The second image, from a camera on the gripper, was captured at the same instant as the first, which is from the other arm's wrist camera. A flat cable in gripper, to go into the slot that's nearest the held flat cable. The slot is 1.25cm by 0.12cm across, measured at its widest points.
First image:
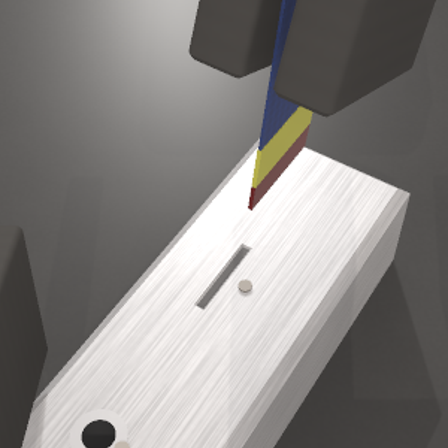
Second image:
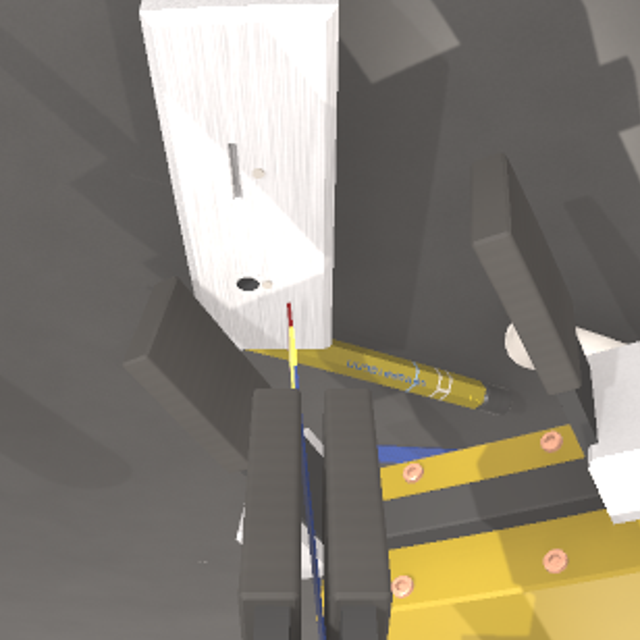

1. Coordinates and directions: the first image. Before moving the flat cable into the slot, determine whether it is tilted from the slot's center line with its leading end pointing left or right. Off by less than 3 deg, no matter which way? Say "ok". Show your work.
Leading end at [277, 176]
10 mm back along its center line: [289, 116]
If it were straight, that would be at [281, 112]
The difference has a component of 7.5 px right
At about 9.48 px/mm, that's 7.5 / 9.48 = 0.8 mm
Its back end leans asin(0.8 / 10) = 5° that way, so its leading end points left
So: Left
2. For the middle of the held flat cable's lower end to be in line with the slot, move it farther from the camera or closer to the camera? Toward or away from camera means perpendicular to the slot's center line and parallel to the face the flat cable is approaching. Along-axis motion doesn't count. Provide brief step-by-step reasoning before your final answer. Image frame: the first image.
The first image: leading end at [277, 176], slot at [223, 275]
The second image: leading end at [289, 327], slot at [235, 173]
Let g be the gap along the axis, d the offset away from the first image's camera, and s the offset to the right in the first image
s ≈ 6.6 mm
In the first image it looks 11.4 mm out along the axis: 0.59 g + 0.81 d - 0.04 s = 11.4
In the second image it looks 21.1 mm out along the axis: 0.71 g - 0.56 d - 0.43 s = 21.1
Solving: g = 28.6 mm, d = -6.5 mm
So: Farther
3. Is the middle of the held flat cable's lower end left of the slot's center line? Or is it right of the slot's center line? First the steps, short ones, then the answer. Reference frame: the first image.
Leading end at [277, 176], slot at [223, 275]
Gap along the axis ≈ 28.6 mm
Pushed straight in, it lands at [268, 313]
Its miss has a component of 45.5 px right
Scale that way ≈ 6.94 px/mm
Offset = 45.5 / 6.94 = 6.6 mm
So: Right
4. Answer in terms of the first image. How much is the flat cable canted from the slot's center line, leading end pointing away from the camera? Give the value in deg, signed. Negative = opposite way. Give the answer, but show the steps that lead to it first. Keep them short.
If it were straight, the flat cable would be seen about 43° from end-on
It's seen about 40° from end-on
Its back end leans 43 - 40 = 3° closer to the camera, so its leading end points farther from the camera
So: 3
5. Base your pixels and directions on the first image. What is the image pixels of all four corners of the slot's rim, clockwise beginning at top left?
[242, 245], [249, 248], [203, 307], [196, 304]
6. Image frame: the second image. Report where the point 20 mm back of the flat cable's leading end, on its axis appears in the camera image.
[302, 455]
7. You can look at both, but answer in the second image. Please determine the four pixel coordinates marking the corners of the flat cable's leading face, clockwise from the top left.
[286, 302], [290, 302], [291, 349], [288, 349]
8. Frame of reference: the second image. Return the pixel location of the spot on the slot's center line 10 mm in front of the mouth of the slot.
[232, 219]
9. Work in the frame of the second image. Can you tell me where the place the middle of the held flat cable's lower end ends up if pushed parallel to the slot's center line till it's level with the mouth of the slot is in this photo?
[291, 181]
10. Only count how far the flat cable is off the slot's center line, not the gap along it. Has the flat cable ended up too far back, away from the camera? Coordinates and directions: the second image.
Yes
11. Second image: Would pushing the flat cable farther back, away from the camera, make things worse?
Yes
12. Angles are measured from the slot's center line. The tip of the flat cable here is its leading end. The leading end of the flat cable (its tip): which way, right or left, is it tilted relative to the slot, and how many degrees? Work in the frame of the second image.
Left, 5°
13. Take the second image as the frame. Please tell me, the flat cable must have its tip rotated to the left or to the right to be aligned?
To the right.
